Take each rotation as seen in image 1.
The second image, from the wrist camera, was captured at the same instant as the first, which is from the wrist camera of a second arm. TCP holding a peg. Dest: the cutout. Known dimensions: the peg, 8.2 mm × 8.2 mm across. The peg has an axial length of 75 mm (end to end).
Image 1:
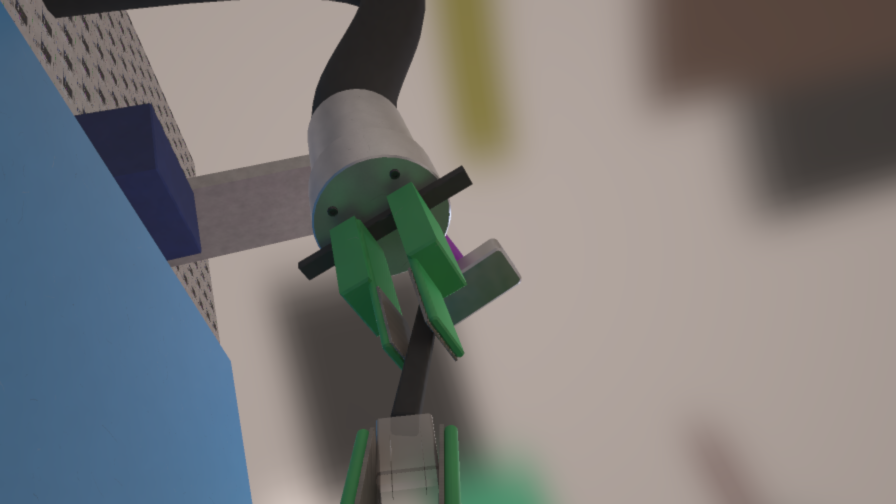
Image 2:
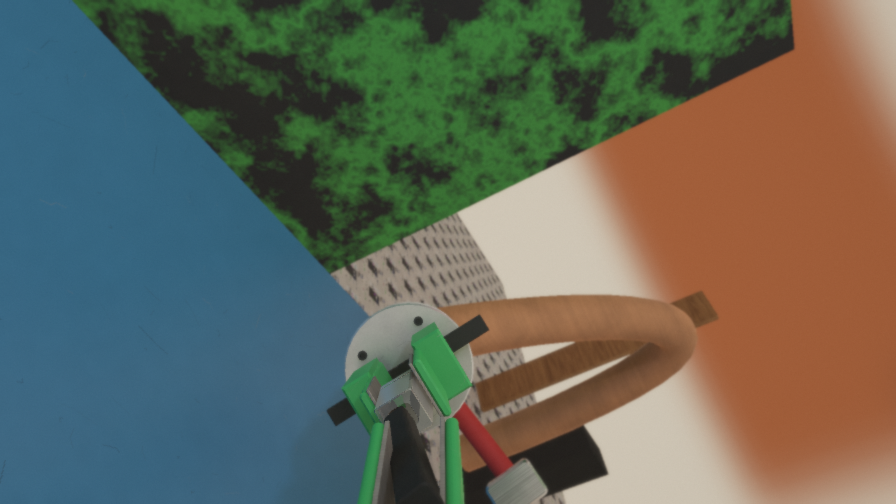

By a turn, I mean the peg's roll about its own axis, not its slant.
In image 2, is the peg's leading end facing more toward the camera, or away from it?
away

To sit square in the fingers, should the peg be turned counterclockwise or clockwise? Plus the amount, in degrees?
32° counterclockwise
